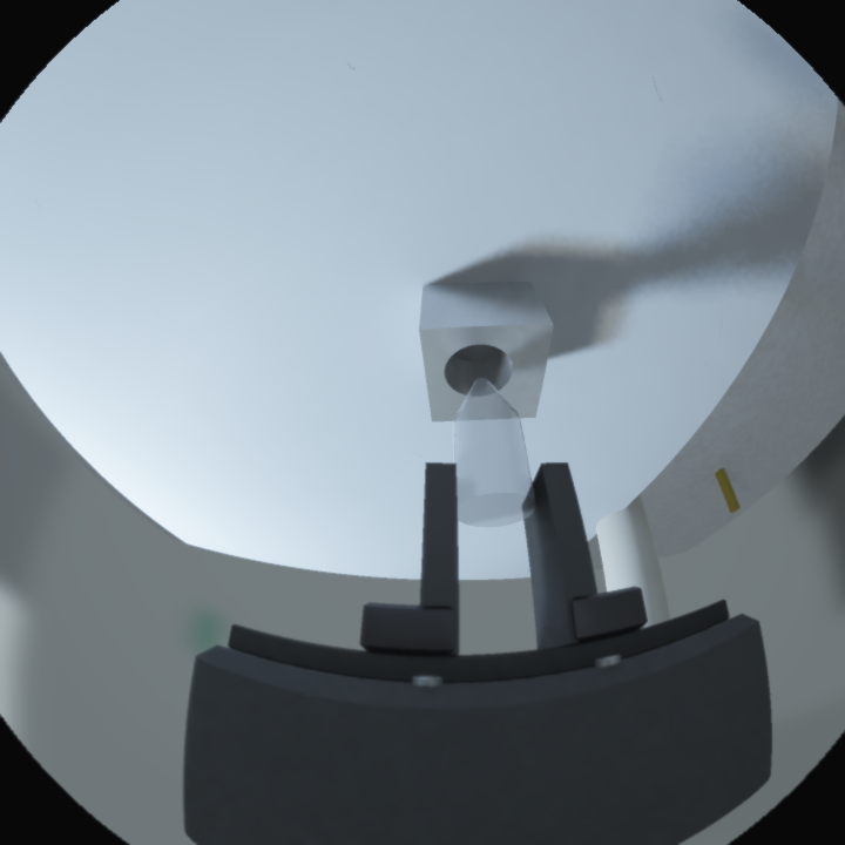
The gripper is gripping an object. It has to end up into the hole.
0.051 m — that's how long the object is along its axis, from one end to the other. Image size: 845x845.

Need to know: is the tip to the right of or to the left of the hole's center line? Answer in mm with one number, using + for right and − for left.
1
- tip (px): (481, 383)
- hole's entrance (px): (478, 372)
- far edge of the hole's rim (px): (481, 396)
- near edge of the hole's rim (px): (474, 344)
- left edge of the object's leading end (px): (474, 384)
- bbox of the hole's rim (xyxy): [444, 344, 512, 396]
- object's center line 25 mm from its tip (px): (488, 437)
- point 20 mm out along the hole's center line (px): (483, 411)
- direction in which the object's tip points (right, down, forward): [0.03, -0.75, 0.66]
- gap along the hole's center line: 6 mm
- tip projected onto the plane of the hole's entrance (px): (480, 372)
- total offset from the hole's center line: 1 mm
